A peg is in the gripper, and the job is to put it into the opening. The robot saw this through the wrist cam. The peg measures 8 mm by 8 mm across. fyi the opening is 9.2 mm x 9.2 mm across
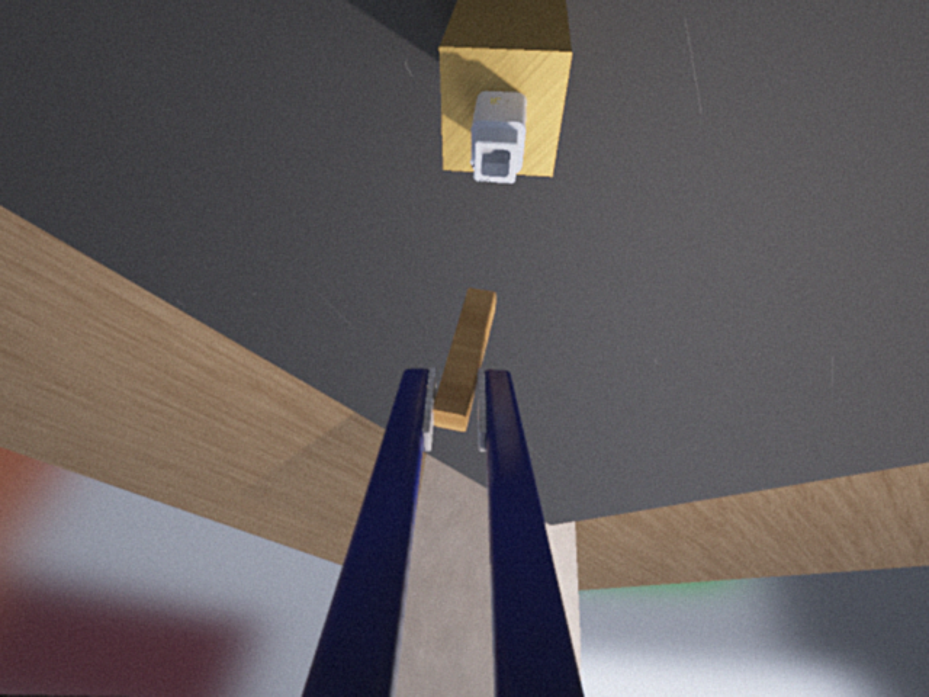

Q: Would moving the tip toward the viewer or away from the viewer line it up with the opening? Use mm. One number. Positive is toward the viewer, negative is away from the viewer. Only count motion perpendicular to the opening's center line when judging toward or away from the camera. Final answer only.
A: 18.6

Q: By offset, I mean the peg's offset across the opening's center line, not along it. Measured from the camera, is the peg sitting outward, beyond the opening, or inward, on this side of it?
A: Outward

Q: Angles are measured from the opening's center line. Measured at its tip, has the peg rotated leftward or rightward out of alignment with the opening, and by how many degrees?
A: Rightward, 6.2°

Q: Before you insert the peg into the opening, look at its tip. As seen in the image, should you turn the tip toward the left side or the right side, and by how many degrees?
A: The left side, 6.2 degrees

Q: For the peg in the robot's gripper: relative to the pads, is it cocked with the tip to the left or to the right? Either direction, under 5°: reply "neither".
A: right

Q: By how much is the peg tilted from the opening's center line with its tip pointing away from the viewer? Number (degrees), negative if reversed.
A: -3.8

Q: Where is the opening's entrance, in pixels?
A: (495, 163)

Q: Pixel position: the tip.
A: (481, 299)

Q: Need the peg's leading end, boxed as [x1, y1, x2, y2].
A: [467, 287, 496, 310]

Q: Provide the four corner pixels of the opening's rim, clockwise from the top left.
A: (480, 147), (511, 149), (509, 177), (479, 176)

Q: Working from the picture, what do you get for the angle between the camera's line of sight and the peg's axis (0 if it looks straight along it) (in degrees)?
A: 48.6°

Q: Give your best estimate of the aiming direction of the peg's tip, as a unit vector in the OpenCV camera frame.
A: [0.22, -0.79, 0.57]

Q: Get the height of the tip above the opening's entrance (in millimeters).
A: 40.4 mm

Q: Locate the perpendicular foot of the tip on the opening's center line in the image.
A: (484, 246)

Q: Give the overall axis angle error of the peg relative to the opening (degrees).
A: 7.3°
